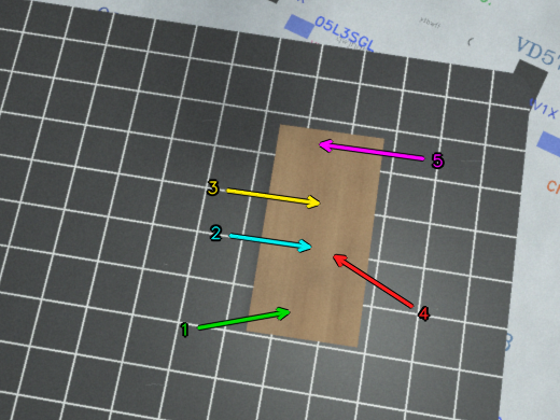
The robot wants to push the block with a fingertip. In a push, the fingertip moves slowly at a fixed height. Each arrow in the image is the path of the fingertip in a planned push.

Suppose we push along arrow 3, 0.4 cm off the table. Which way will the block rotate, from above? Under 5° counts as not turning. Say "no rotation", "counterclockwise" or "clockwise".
clockwise
